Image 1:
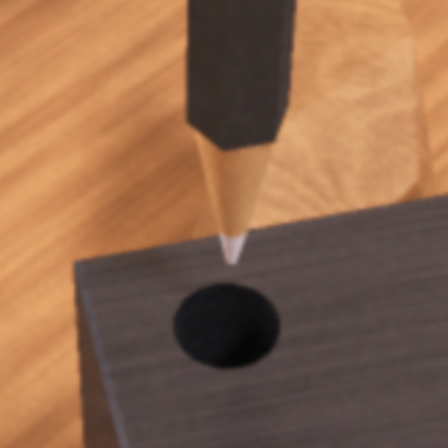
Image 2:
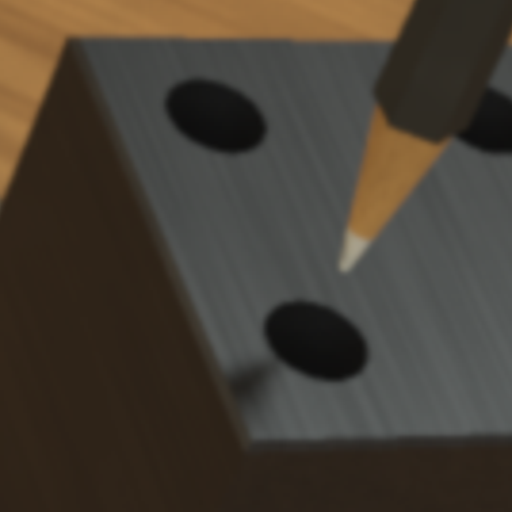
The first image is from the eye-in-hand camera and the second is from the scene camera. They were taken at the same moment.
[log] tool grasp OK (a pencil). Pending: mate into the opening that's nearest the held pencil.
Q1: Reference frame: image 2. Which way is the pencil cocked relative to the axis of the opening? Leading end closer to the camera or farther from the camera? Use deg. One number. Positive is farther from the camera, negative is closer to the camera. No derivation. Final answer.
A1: 0
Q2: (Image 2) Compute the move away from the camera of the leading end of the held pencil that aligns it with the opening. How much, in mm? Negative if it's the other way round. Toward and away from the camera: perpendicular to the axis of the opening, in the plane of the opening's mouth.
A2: 0.0
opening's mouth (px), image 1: (226, 325)
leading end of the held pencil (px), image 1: (231, 260)
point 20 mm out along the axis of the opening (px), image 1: (231, 197)
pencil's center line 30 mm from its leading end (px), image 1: (240, 42)
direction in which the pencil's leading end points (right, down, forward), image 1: [0.01, 0.55, 0.83]
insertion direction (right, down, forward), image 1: [0.01, 0.55, 0.83]
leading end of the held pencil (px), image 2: (344, 267)
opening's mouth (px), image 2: (316, 340)
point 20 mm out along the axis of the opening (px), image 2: (385, 195)
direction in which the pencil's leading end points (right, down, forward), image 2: [-0.34, 0.67, 0.66]
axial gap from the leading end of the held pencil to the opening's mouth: 9.9 mm
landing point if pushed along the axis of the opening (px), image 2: (310, 338)
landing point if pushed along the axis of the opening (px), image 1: (229, 321)
